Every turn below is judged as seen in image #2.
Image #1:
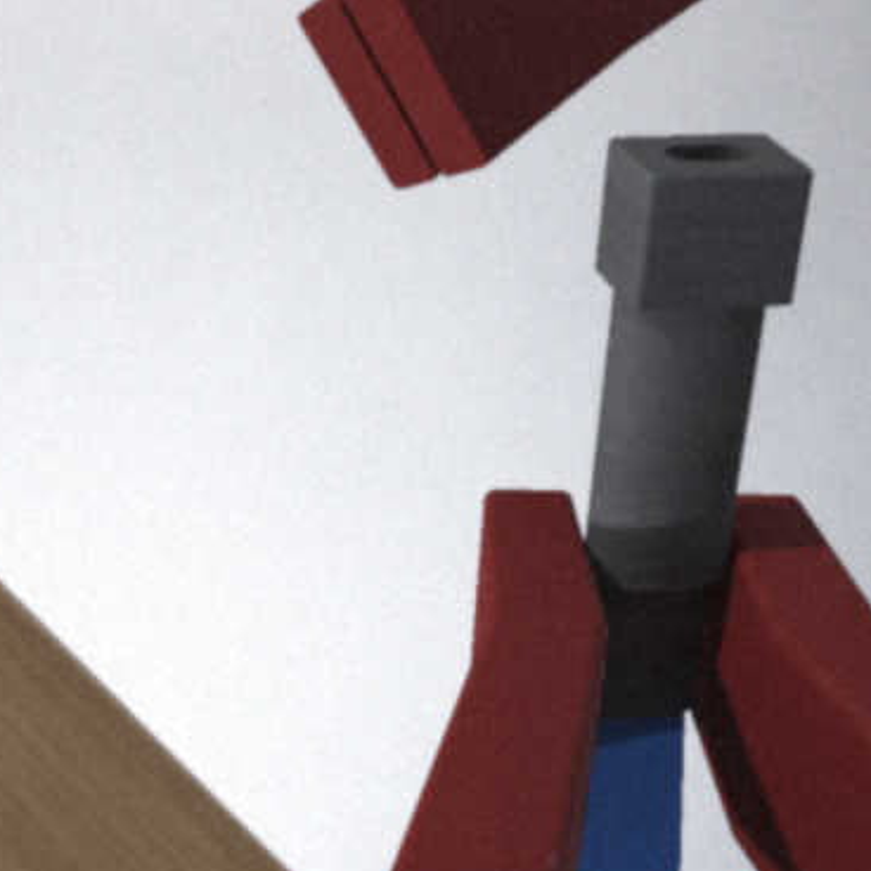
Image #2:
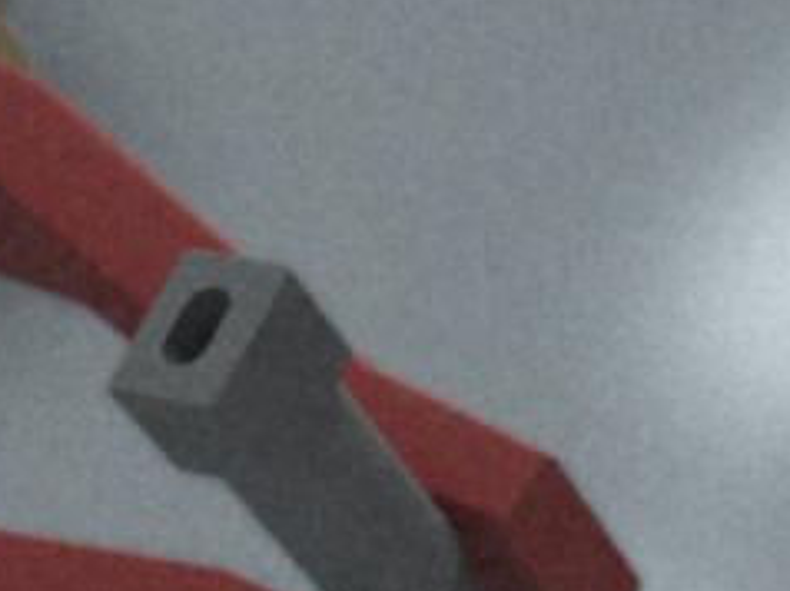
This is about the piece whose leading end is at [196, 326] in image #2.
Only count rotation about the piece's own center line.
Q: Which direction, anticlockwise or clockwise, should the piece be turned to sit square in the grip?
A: Clockwise
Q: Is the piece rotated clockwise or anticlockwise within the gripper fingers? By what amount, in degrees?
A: Anticlockwise, 10°
